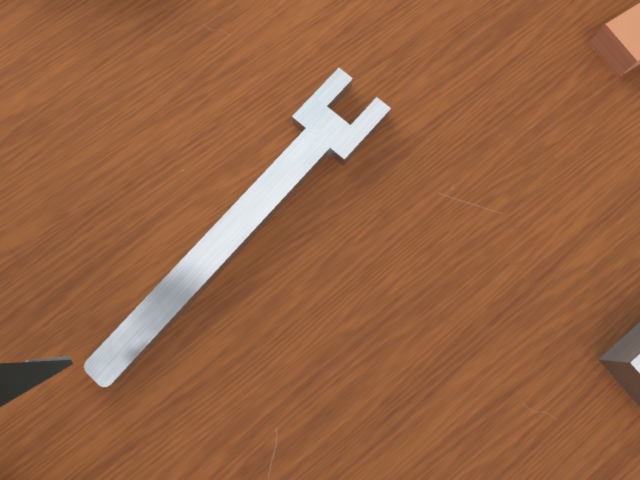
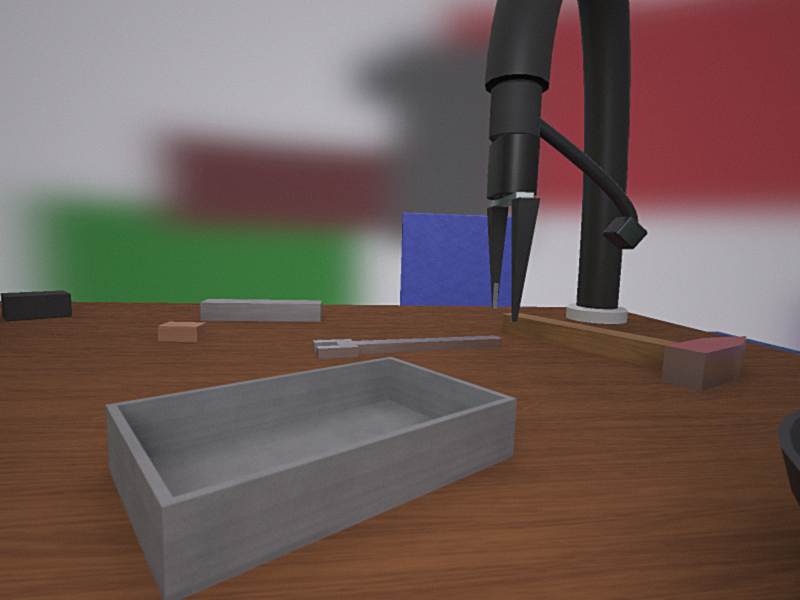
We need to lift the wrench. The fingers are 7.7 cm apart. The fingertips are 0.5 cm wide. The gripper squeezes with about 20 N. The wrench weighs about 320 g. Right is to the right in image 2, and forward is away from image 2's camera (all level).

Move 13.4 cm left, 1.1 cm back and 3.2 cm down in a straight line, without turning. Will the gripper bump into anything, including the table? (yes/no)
no
